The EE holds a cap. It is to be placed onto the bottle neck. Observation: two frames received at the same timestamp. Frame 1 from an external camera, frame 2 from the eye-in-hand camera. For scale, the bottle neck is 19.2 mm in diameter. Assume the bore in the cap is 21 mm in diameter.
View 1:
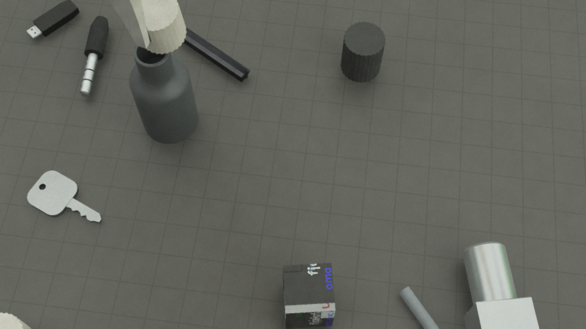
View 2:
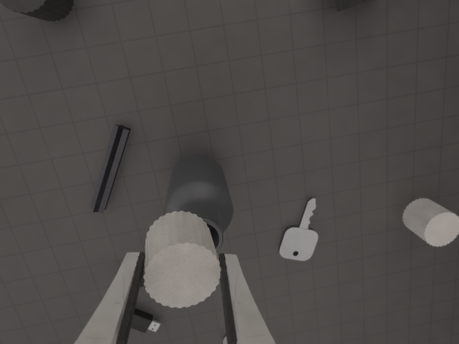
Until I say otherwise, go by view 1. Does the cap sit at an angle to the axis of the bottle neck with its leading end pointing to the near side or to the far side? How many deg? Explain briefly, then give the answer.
Leading end at (163, 33)
20 mm back along its center line: (154, 12)
If it were straight, that would be at (156, 9)
The difference has a component of 2.4 px to the near side
At about 1.61 px/mm, that's 2.4 / 1.61 = 1.5 mm
Its rear end leans asin(1.5 / 20) = 4° that way, so its leading end points to the far side
Answer: 4° to the far side
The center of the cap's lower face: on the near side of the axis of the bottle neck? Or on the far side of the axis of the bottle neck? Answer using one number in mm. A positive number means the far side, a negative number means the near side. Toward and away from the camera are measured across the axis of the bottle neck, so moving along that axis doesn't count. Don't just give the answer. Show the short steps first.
View 1: leading end at (163, 33), bottle neck at (151, 51)
View 2: leading end at (178, 239), bottle neck at (200, 239)
Let g be the gap along the axis, d the offset away from view 1's camera, and s the offset to the right in view 1
s ≈ 8.3 mm
In view 1 it looks 7.5 mm out along the axis: 0.59 g + 0.81 d - 0.01 s = 7.5
In view 2 it looks -8.1 mm across the axis (right is positive): -0.84 d - 0.54 s = -8.1
Solving: g = 6.9 mm, d = 4.3 mm
Answer: 4.3
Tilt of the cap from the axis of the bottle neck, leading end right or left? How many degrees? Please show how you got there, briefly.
Leading end at (163, 33)
20 mm back along its center line: (154, 12)
If it were straight, that would be at (156, 9)
The difference has a component of 2.8 px left
At about 2.03 px/mm, that's 2.8 / 2.03 = 1.4 mm
Its rear end leans asin(1.4 / 20) = 4° that way, so its leading end points right
Answer: 4° right
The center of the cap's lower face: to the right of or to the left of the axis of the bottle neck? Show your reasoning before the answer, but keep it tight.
Leading end at (163, 33), bottle neck at (151, 51)
Gap along the axis ≈ 7.1 mm
Pushed straight on, it lands at (165, 41)
Its miss has a component of 15.9 px right
Scale that way ≈ 1.91 px/mm
Offset = 15.9 / 1.91 = 8.3 mm
Answer: right
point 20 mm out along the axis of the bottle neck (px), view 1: (144, 28)
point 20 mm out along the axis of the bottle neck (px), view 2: (201, 268)
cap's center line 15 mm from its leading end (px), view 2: (181, 262)
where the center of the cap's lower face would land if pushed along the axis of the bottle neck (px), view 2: (179, 231)
